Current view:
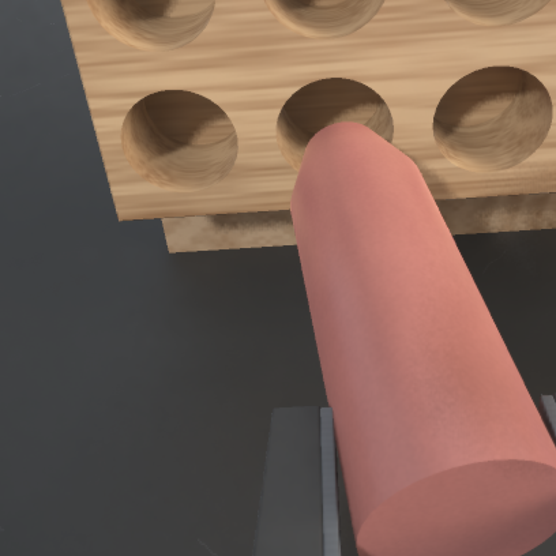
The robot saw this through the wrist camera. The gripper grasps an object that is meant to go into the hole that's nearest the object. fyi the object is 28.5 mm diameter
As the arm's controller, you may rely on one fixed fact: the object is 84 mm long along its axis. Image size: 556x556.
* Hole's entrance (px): (334, 132)
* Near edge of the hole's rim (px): (329, 78)
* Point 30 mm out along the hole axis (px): (340, 199)
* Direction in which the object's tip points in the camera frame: [-0.14, -0.56, 0.82]
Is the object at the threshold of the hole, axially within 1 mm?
No
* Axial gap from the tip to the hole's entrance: 11.6 mm
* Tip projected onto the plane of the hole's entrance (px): (340, 132)
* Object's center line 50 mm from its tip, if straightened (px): (357, 304)
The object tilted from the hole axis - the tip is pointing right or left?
Left
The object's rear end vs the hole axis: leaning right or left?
Right
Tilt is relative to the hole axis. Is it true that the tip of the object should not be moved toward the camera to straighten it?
Yes
